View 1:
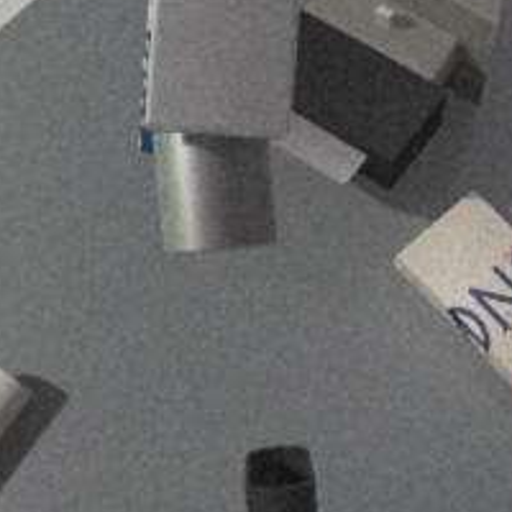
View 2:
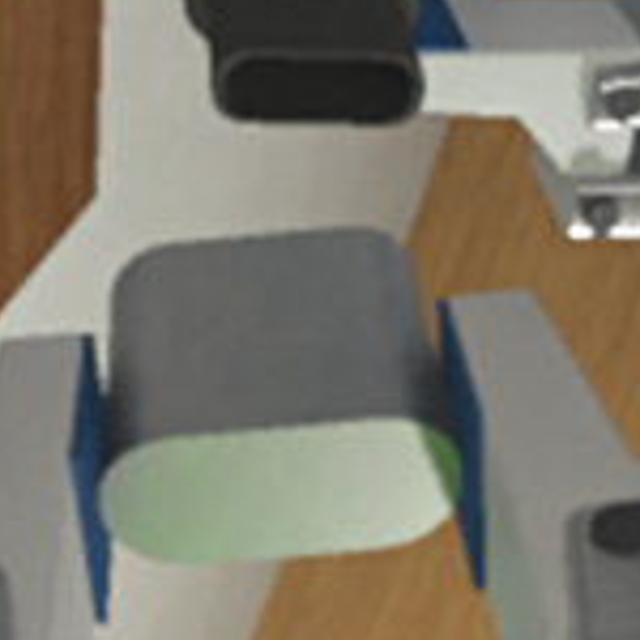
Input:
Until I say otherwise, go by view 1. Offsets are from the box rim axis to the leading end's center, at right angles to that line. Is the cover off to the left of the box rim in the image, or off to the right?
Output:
It's off to the left.
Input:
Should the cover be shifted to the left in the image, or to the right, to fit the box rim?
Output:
It should be shifted to the right.
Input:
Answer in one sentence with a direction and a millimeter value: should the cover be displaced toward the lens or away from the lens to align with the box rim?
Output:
It should be displaced 6.3 mm toward the lens.
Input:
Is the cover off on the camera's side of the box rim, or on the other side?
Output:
the other side
